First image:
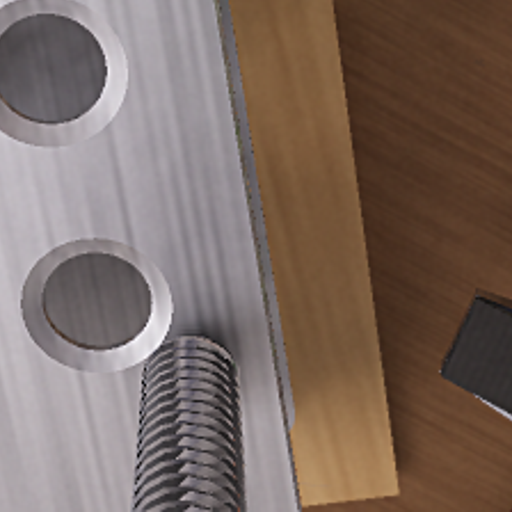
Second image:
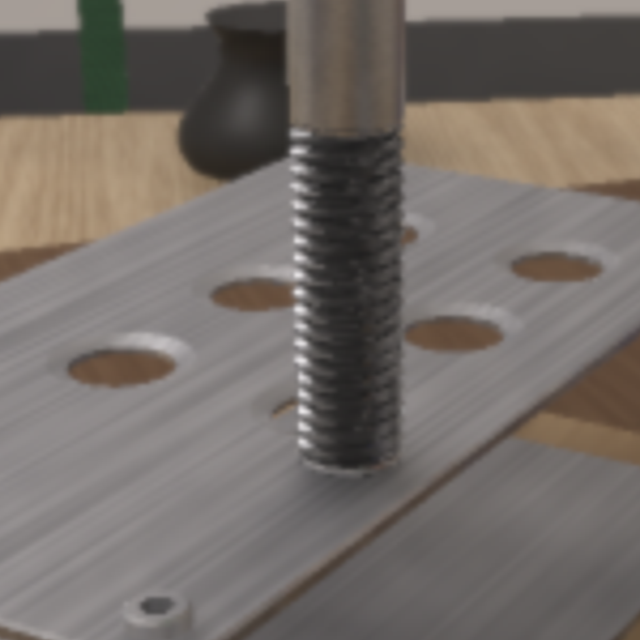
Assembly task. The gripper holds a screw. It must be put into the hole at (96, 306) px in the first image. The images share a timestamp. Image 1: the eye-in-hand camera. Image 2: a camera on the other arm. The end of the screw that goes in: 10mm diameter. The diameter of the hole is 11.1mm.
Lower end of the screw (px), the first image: (190,376)
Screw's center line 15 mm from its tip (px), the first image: (189,483)
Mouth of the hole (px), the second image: (328,406)
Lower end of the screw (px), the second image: (349,455)
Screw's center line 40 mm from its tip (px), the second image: (346,17)
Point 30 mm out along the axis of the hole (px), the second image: (321,101)
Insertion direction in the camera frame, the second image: [-0.01, 0.92, 0.39]
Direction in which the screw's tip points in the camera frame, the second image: [-0.02, 0.92, 0.39]
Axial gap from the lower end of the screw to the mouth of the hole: 0.2 mm
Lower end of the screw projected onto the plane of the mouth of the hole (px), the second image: (350,457)
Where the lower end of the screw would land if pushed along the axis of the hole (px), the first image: (190,374)
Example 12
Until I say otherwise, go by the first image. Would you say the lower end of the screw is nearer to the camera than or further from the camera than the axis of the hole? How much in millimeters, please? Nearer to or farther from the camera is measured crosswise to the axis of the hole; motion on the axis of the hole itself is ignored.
Further, 6.7 mm
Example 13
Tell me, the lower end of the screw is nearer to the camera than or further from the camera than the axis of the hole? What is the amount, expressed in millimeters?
Further, 6.7 mm
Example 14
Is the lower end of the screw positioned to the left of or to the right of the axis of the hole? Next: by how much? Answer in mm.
Right, 10.1 mm
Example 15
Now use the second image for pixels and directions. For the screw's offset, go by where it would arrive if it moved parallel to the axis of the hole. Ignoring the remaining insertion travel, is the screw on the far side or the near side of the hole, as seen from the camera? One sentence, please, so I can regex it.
It is on the near side.
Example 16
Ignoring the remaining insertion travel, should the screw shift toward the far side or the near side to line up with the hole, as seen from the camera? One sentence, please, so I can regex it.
It should shift toward the far side.
